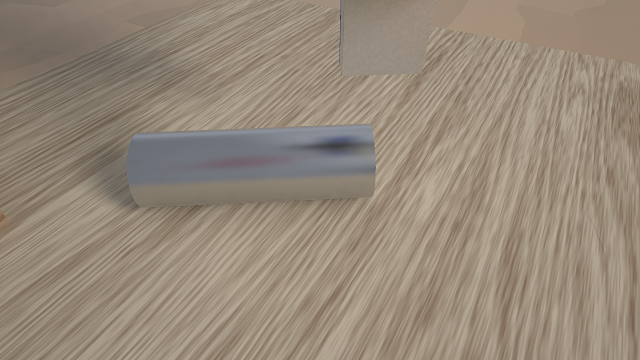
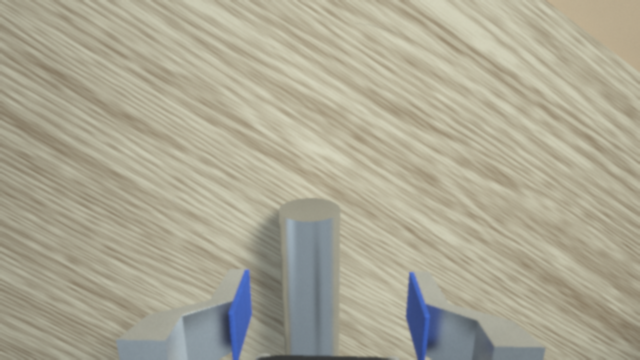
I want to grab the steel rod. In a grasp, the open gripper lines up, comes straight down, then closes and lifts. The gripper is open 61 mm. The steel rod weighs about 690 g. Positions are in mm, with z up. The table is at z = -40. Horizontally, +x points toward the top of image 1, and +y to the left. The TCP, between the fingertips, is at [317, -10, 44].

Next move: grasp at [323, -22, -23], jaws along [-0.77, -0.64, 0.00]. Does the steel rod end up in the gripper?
No

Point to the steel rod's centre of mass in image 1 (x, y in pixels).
[257, 165]
